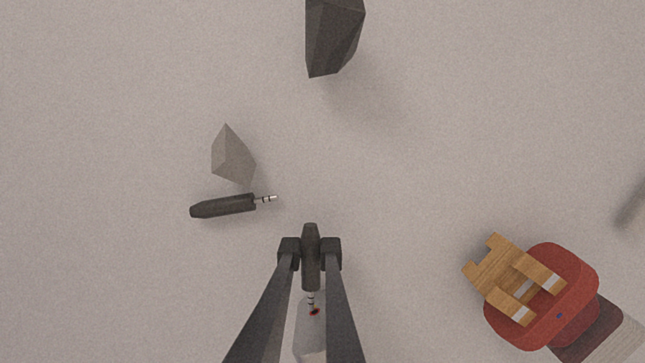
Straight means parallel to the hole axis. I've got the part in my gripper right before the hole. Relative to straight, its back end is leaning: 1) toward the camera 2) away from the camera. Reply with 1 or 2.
1

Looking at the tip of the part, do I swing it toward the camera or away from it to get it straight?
Toward

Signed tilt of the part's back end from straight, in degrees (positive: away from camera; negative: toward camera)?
-5.7°

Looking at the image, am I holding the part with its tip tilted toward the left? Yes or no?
Yes

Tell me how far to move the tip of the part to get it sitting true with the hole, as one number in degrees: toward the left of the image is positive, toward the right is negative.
-19.3°

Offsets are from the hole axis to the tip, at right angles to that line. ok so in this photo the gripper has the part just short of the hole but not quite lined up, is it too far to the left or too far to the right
too far to the left

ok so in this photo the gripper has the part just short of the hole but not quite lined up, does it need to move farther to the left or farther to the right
farther to the right
